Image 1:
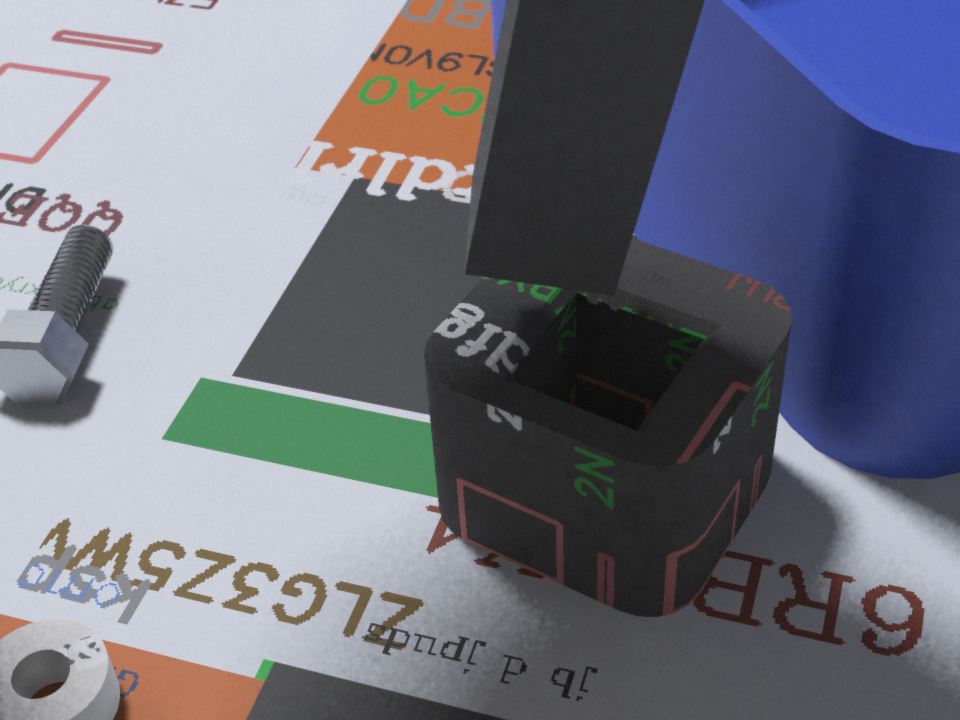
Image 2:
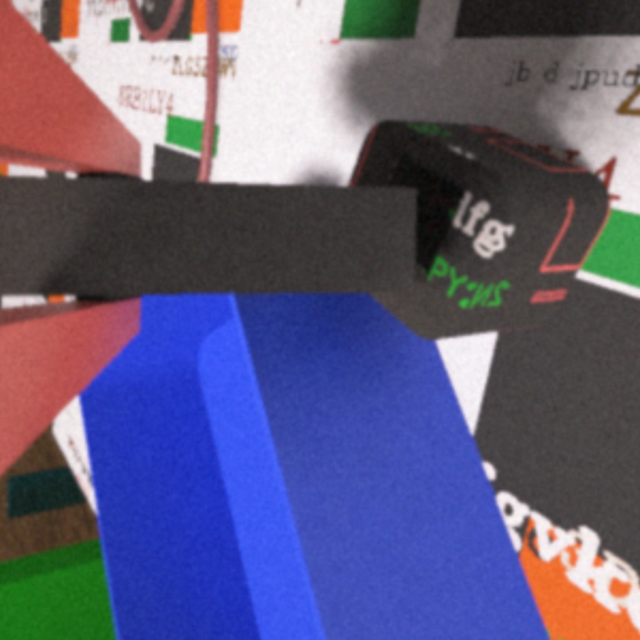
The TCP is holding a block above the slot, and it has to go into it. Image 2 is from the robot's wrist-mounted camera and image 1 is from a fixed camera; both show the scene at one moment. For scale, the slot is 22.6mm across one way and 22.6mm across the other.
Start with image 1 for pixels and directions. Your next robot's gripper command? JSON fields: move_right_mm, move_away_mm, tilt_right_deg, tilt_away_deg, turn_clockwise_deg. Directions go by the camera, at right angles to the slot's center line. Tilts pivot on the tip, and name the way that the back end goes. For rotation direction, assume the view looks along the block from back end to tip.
{"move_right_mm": 9.7, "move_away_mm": -6.4, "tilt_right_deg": -11, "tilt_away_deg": 2, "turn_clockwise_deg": 29}
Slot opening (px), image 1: (605, 348)
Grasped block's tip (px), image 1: (540, 237)
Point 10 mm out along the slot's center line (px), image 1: (605, 299)
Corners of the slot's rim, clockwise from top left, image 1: (576, 283), (704, 329), (636, 421), (503, 368)
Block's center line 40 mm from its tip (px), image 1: (596, 7)
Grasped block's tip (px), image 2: (387, 239)
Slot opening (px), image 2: (407, 212)
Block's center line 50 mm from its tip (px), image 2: (173, 237)
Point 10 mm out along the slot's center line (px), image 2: (377, 212)
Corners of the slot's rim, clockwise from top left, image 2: (393, 152), (459, 190), (422, 274), (363, 230)
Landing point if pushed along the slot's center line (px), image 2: (440, 237)
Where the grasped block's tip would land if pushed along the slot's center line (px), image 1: (542, 320)
